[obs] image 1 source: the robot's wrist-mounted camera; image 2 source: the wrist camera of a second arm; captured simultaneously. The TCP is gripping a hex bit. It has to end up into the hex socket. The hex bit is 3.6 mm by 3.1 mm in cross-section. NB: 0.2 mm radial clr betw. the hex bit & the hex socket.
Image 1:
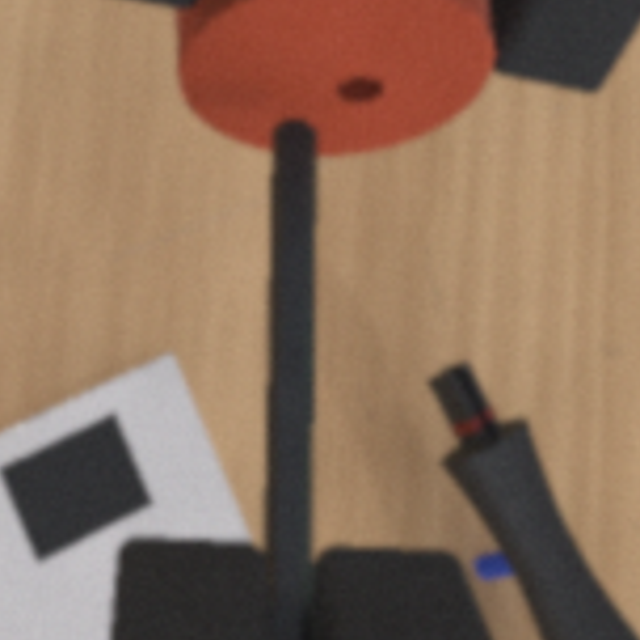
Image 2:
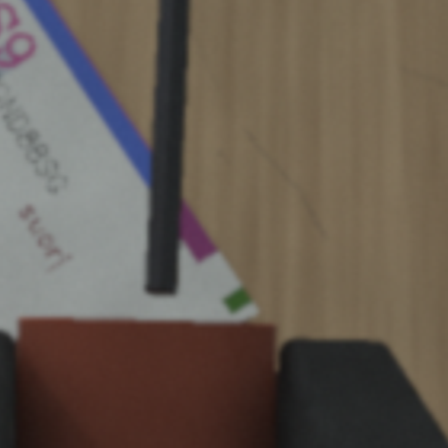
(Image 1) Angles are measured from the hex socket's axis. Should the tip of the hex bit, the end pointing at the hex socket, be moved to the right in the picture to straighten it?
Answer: No
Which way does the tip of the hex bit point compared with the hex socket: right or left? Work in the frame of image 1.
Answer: Right
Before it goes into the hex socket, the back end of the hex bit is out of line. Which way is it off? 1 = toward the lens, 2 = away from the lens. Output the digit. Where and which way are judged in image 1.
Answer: 2
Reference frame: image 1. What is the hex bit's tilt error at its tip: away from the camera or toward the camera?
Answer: The tip is off by 4° toward the camera.
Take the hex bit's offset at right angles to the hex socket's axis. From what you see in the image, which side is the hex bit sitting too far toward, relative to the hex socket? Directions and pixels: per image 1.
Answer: The left
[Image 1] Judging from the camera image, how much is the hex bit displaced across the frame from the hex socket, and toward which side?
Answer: 5.2 mm toward the left
